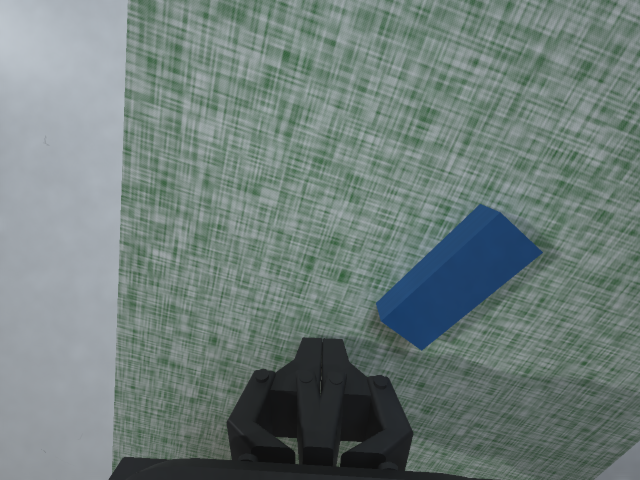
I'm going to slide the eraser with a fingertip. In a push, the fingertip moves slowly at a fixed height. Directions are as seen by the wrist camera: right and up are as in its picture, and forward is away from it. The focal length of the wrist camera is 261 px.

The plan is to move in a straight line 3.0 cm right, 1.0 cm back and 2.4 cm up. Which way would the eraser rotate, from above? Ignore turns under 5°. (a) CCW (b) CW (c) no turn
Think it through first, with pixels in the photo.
The push goes from (321, 359) to (395, 312).
In the photo, it goes mostly right.
The center of mass is at (449, 280).
The push's line passes through the center of mass.
Pushing right, through the center of mass, slides it with almost no turn.
Answer: c

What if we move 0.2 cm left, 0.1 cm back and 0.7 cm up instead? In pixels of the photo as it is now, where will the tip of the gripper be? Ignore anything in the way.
(317, 344)

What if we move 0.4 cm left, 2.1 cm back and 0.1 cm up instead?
(312, 382)

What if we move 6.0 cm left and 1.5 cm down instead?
(185, 392)
